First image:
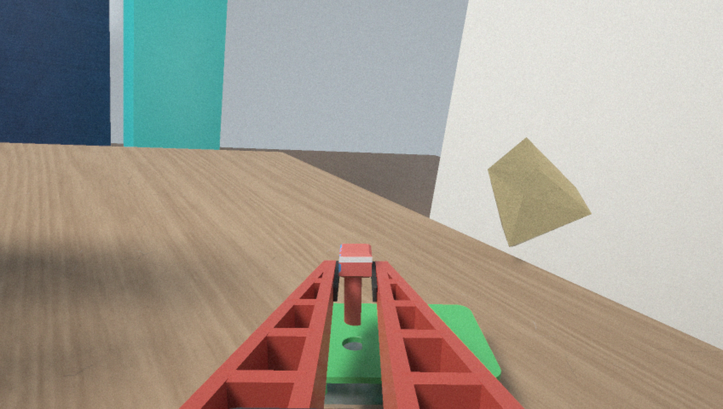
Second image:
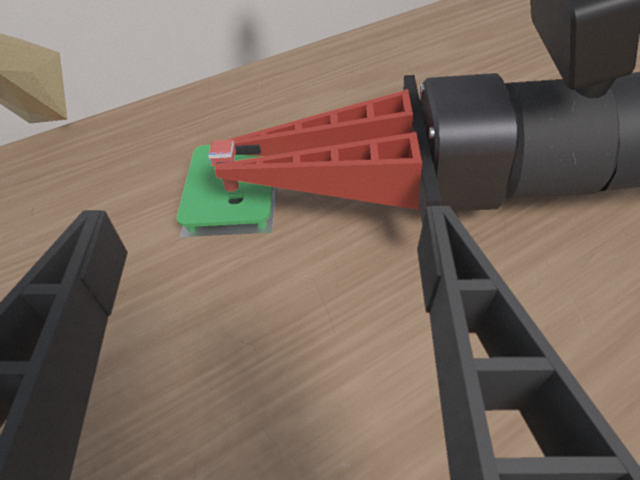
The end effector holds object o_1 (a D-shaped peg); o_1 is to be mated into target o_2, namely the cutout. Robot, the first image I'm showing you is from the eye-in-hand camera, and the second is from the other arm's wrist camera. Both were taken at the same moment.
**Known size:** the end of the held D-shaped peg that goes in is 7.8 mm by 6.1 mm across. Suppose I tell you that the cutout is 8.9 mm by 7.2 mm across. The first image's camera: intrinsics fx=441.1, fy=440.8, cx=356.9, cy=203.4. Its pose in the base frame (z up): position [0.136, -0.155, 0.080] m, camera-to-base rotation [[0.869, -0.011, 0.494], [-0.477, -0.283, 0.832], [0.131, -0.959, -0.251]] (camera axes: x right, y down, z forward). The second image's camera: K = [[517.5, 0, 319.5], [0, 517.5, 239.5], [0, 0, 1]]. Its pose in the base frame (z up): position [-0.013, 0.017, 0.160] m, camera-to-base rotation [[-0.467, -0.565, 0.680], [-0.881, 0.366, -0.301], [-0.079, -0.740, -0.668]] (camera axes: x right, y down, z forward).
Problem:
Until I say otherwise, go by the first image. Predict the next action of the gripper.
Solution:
It's lined up and straight, so push it straight in.
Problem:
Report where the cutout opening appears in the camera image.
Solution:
(354, 343)
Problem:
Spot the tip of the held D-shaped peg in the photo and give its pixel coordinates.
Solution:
(354, 320)
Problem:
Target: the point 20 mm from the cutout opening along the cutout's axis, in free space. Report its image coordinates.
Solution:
(355, 292)
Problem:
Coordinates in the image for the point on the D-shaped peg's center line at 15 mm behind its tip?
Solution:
(355, 281)
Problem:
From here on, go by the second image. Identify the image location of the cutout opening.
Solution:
(235, 198)
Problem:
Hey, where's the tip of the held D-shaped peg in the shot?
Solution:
(231, 186)
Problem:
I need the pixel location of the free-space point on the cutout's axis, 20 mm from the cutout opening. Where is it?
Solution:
(227, 171)
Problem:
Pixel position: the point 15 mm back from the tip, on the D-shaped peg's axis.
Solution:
(225, 164)
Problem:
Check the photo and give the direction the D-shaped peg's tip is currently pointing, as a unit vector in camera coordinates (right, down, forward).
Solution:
[0.08, 0.66, 0.75]
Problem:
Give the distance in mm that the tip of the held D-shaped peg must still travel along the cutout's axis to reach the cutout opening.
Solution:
9.2 mm
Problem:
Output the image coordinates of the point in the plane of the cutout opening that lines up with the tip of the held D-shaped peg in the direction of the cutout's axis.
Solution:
(235, 198)
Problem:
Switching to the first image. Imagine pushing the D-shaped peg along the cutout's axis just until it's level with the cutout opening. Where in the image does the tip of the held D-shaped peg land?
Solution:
(354, 343)
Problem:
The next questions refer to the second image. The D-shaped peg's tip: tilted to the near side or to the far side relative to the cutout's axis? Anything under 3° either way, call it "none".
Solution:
none
